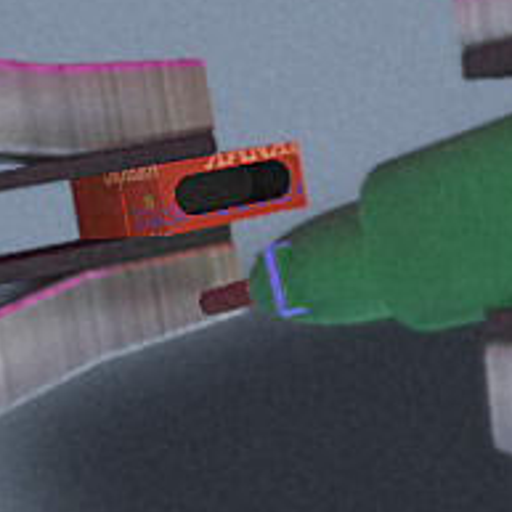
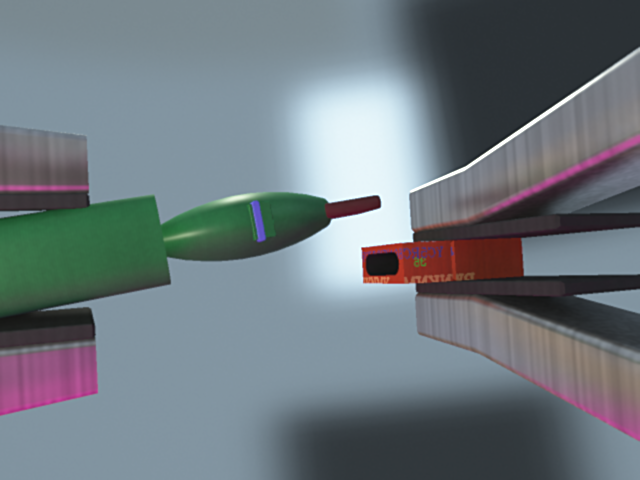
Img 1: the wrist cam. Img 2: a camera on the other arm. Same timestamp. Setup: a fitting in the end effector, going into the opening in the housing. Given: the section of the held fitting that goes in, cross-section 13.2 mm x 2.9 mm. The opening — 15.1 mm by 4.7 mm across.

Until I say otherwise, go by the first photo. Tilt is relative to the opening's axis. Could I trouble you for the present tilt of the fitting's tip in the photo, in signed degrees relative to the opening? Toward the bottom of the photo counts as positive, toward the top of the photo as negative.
+9°
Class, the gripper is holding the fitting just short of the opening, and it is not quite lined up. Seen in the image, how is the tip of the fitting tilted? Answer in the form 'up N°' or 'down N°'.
down 9°
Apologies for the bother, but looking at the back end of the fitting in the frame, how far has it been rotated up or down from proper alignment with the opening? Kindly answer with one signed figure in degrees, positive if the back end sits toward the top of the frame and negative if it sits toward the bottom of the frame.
+9°
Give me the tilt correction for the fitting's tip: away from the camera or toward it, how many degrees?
Away from the camera, 4°
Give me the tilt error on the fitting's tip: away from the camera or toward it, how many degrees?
Toward the camera, 4°
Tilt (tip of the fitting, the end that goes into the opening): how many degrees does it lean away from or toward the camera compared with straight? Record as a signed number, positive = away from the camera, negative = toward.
-4°
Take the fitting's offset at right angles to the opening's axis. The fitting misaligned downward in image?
Yes
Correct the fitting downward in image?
No
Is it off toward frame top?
No
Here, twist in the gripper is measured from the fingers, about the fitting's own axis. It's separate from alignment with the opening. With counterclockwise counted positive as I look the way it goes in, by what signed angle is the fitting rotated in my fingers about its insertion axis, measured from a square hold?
5°
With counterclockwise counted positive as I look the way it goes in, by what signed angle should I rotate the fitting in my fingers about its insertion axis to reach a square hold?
-5°
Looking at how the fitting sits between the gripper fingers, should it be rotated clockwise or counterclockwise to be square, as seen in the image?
Clockwise
